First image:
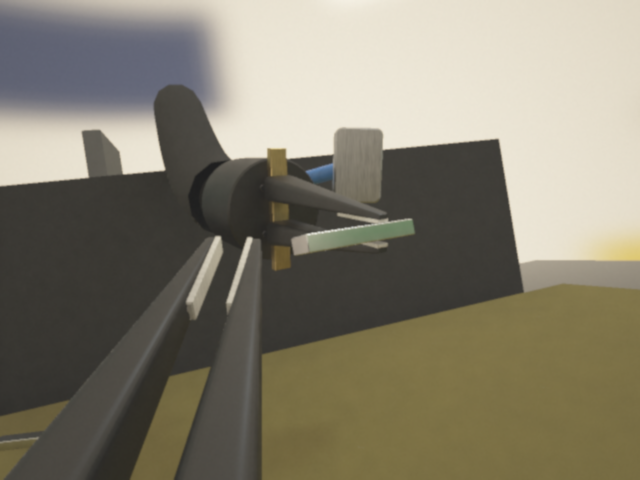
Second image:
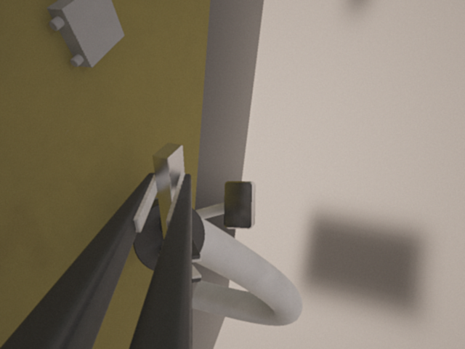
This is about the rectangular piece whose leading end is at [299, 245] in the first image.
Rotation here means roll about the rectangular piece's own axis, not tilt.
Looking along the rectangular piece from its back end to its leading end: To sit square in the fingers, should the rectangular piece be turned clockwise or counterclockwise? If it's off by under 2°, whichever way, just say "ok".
Counterclockwise
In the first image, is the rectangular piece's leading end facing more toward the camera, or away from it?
Toward
